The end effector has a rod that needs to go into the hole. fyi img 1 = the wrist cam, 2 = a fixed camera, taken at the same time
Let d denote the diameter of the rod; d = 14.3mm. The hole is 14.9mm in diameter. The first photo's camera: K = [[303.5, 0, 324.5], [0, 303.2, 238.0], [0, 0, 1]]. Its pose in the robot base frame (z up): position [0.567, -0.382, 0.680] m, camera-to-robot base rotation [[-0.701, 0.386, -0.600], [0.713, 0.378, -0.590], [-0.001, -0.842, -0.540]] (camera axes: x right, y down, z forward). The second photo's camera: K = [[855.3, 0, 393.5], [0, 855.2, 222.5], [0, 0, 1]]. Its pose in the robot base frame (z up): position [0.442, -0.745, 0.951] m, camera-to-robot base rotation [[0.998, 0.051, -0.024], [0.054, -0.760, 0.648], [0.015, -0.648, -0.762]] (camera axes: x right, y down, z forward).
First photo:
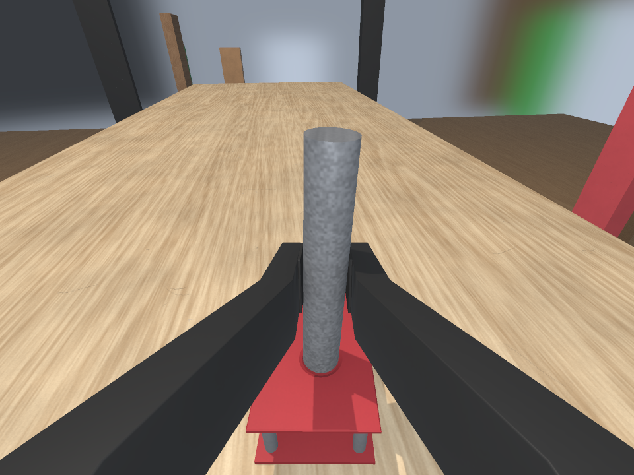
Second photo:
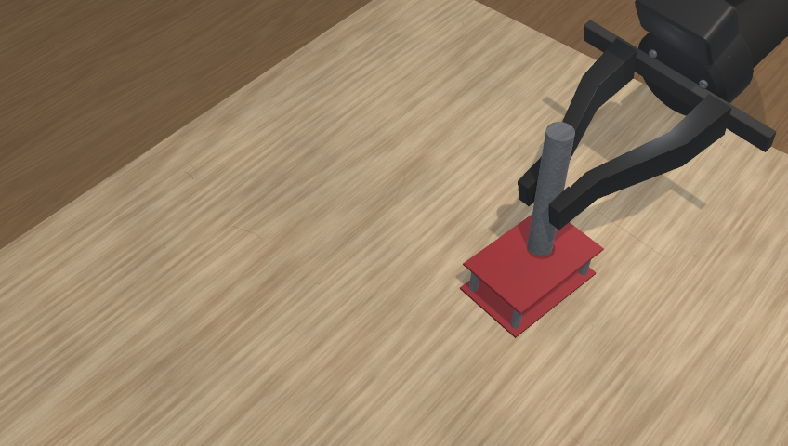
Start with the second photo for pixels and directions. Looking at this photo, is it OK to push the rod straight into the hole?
Yes. It's lined up and straight, so guide it straight in.
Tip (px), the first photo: [320, 356]
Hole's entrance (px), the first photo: [320, 357]
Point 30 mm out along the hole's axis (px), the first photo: [320, 303]
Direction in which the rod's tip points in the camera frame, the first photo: [-0.04, 0.84, 0.54]
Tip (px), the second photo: [539, 246]
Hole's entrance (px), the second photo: [539, 247]
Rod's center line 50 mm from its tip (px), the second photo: [551, 184]
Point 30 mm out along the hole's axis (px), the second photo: [547, 212]
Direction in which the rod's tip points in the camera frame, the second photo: [0.01, 0.67, 0.74]
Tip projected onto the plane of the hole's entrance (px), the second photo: [539, 247]
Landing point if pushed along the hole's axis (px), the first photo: [320, 357]

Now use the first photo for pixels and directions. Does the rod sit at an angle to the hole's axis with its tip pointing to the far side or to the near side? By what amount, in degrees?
0°
